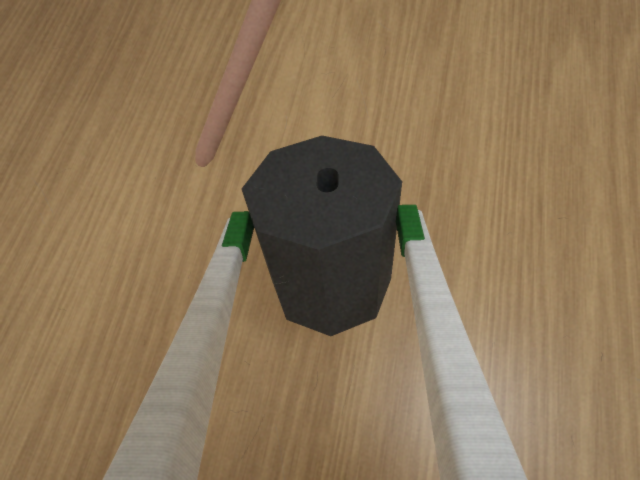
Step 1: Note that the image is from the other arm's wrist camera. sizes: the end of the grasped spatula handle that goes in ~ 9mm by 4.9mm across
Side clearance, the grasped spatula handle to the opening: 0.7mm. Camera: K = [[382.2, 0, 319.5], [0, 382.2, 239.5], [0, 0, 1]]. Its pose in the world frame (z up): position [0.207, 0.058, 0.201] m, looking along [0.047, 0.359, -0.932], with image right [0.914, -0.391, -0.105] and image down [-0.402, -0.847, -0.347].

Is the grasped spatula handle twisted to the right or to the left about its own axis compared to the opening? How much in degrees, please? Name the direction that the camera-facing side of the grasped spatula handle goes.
1° right

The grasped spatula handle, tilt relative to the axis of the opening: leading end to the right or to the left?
Left

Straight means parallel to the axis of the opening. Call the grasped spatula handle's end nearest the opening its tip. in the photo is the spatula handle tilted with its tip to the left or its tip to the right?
left

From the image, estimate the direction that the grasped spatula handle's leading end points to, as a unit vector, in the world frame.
[-0.65, -0.07, -0.76]

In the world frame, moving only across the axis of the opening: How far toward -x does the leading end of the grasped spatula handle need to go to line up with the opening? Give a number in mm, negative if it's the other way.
-31

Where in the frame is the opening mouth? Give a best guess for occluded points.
[327, 179]

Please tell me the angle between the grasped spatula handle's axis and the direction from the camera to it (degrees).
50

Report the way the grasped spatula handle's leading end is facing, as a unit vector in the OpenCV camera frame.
[-0.49, 0.58, 0.65]

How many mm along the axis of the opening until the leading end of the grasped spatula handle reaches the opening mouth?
10 mm

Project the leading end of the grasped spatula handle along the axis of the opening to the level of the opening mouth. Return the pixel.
[213, 187]

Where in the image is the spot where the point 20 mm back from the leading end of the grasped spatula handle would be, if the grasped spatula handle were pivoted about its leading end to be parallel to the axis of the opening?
[174, 92]

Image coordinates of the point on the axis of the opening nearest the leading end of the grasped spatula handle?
[324, 150]
